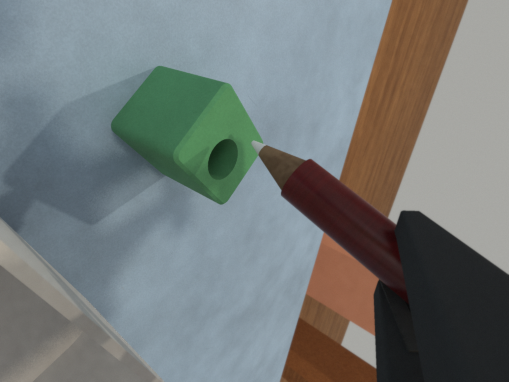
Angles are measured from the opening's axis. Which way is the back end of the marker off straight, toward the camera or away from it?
Away from the camera, by 11°.
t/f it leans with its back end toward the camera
false
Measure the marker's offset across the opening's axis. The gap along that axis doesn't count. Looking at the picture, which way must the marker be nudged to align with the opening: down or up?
Down
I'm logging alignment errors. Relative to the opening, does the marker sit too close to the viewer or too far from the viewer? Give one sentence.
It sits too close to the viewer.
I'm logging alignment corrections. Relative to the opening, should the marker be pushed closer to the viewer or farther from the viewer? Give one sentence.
It should be pushed farther from the viewer.
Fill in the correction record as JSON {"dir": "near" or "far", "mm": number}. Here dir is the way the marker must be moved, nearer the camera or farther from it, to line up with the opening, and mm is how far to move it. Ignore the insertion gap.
{"dir": "far", "mm": 2.1}
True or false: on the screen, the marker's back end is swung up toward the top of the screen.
False
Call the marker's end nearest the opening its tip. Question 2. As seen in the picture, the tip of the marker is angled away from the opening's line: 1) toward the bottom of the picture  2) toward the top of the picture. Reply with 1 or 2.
2
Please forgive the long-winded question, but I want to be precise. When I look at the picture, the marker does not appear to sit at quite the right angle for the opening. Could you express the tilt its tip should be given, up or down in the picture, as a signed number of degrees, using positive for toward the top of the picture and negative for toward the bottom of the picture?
-16°
